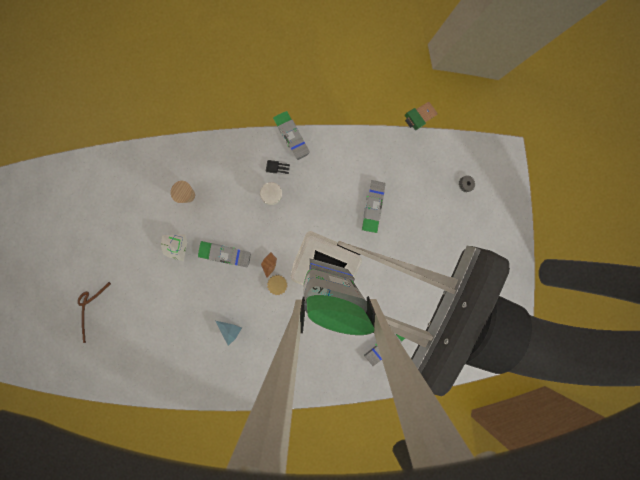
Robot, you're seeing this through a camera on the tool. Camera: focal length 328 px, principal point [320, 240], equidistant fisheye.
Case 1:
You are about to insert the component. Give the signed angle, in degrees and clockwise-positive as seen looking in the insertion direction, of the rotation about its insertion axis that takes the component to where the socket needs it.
+6°
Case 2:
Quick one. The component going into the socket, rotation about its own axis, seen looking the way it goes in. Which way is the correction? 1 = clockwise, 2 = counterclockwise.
1
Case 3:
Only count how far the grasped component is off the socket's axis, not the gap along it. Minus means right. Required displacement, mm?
-3.6 mm
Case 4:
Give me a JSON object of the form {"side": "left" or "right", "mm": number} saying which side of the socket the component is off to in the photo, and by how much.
{"side": "left", "mm": 3.6}
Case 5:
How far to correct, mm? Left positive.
-3.6 mm
